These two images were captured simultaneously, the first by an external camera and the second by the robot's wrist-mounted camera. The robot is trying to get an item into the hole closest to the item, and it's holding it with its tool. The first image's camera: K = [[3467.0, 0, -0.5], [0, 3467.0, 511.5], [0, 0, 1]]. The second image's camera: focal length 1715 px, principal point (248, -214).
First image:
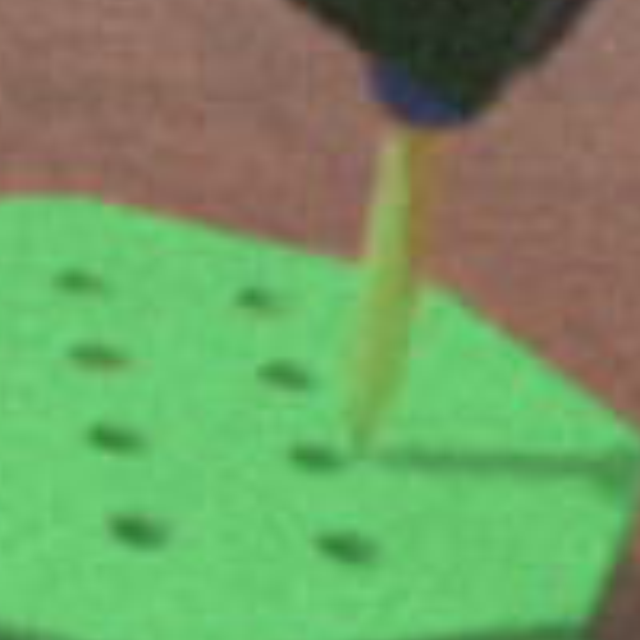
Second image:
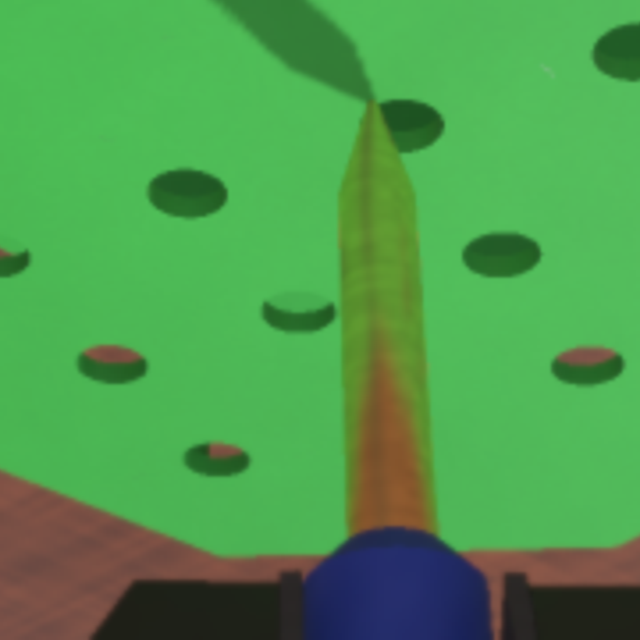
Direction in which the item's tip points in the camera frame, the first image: [-0.13, 0.89, 0.44]
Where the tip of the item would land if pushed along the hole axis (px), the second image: (372, 101)
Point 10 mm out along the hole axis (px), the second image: (407, 253)
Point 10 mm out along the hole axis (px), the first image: (340, 348)
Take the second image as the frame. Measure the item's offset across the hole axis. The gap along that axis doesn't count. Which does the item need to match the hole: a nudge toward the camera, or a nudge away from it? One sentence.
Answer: It needs a nudge away from the camera.
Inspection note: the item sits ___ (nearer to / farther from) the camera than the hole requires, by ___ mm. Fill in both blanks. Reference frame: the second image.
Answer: Nearer to, 2.7 mm
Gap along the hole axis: 0.2 mm
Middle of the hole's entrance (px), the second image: (401, 126)
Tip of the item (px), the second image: (372, 103)
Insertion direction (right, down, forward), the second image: [0.03, -0.65, 0.76]
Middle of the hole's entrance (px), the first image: (319, 458)
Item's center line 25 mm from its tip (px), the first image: (410, 178)
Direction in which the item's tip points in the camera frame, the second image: [0.02, -0.65, 0.76]
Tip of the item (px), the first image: (356, 457)
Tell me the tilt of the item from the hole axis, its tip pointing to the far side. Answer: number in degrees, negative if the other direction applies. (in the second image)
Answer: -0.1
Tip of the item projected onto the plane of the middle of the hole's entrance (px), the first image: (356, 458)
